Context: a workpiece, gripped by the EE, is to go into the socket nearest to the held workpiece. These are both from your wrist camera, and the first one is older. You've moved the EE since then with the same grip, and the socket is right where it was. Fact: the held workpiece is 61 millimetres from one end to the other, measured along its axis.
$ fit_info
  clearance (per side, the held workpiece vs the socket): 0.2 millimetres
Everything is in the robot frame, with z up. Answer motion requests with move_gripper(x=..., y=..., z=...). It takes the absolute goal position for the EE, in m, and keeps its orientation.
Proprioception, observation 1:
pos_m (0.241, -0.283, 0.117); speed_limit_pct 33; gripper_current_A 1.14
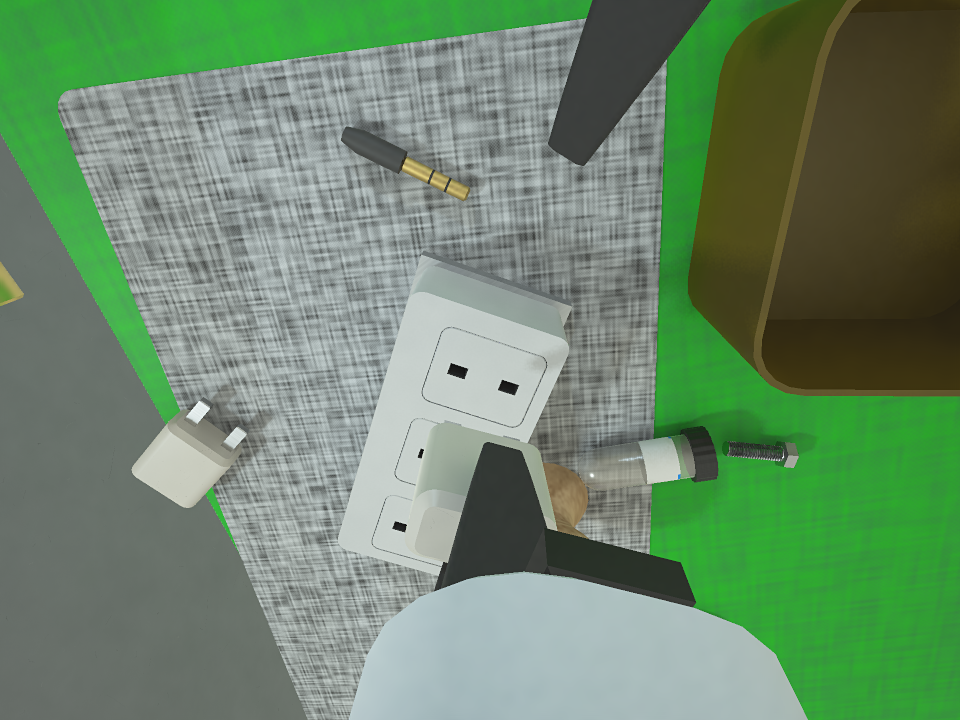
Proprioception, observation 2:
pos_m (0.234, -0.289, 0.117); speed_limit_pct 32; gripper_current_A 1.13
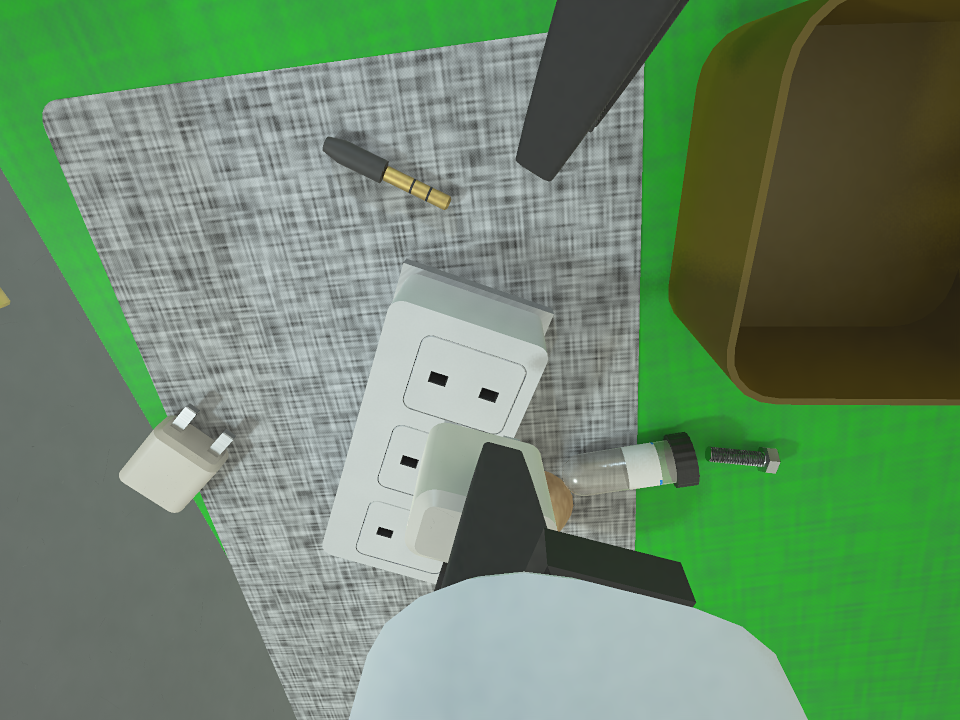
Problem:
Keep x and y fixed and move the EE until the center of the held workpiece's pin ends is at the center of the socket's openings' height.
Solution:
move_gripper(x=0.234, y=-0.289, z=0.087)
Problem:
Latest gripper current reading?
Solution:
1.13 A
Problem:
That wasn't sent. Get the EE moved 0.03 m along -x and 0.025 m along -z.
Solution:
move_gripper(x=0.204, y=-0.289, z=0.092)
